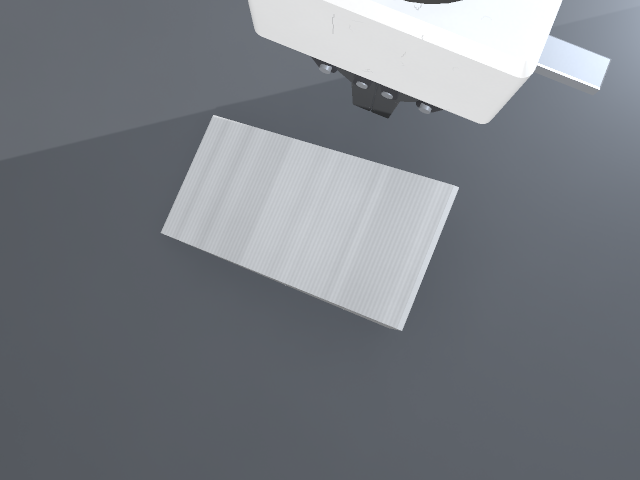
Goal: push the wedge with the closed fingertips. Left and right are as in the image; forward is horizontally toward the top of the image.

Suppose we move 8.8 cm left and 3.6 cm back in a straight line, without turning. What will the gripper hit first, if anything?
The wedge
